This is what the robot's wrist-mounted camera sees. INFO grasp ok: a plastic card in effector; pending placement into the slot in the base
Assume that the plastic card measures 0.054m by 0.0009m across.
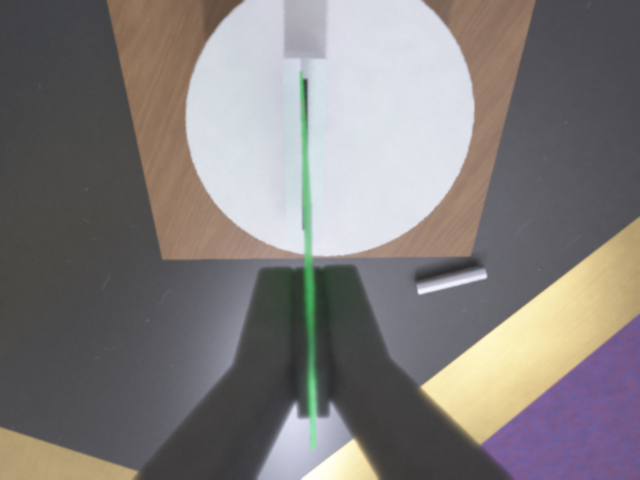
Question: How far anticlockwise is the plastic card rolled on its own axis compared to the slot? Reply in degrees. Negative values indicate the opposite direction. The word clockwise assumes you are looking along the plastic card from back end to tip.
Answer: 1

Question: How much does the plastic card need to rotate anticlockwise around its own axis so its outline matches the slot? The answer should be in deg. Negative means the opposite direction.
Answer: -1

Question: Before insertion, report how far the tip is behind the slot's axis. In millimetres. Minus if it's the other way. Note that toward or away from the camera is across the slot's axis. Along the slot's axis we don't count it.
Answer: -3.6
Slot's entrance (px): [304, 162]
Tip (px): [303, 156]
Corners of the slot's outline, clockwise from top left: [301, 79], [308, 79], [307, 229], [302, 229]
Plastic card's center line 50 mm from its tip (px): [306, 235]
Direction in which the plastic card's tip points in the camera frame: [-0.05, -0.53, 0.85]
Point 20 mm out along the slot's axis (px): [306, 186]
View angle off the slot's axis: 22°
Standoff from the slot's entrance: 4.3 mm
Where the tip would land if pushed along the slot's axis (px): [302, 152]
